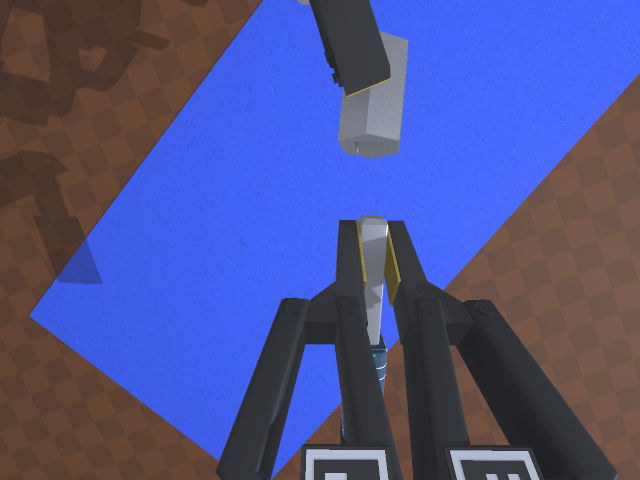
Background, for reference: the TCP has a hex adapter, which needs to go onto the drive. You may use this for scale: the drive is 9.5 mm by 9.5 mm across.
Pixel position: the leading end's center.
(369, 147)

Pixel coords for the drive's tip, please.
(372, 217)

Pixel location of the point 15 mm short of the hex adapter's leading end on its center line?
(373, 104)

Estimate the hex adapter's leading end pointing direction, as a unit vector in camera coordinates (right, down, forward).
[-0.10, 0.99, -0.05]

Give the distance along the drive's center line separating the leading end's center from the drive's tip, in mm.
23.7

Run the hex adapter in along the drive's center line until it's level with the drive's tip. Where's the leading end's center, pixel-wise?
(365, 216)

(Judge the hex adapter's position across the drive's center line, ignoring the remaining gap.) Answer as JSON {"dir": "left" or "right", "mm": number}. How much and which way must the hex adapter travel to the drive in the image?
{"dir": "right", "mm": 2.6}

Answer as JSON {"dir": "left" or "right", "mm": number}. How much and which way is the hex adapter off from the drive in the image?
{"dir": "left", "mm": 2.6}

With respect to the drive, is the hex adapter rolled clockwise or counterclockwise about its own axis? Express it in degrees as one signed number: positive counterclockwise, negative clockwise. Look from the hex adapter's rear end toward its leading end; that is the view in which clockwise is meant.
-16

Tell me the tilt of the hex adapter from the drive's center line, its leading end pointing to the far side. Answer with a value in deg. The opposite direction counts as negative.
-20
